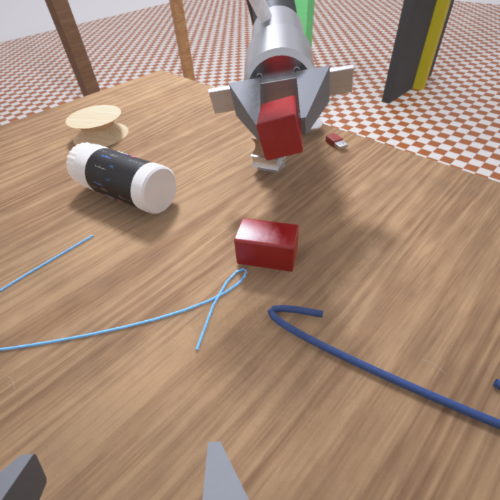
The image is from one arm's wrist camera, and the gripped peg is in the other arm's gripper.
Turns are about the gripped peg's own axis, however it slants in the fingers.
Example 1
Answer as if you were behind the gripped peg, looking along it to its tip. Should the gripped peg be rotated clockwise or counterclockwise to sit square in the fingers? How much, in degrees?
6.9° counterclockwise
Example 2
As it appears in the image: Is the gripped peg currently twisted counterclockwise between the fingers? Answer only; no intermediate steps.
yes
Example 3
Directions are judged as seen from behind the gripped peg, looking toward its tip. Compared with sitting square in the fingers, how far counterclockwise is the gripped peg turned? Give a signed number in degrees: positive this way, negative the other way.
-6.9
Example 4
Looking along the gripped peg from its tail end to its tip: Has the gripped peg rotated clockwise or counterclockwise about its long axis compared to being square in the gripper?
clockwise
